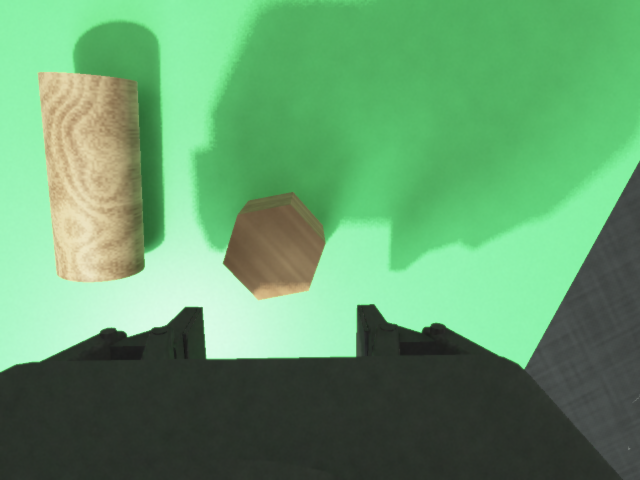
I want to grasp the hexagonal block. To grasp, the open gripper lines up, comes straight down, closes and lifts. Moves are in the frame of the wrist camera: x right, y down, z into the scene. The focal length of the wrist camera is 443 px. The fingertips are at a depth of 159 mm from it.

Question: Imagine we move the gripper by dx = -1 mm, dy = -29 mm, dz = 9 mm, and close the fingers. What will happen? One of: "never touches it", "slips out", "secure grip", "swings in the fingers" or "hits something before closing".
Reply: secure grip

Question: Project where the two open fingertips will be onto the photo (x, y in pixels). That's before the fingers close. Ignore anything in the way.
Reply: (208, 252) and (351, 251)

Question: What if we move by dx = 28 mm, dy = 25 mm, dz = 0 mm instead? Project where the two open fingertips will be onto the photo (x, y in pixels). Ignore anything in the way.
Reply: (284, 403) and (435, 401)

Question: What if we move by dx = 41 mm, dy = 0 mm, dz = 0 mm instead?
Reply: (320, 334) and (470, 332)
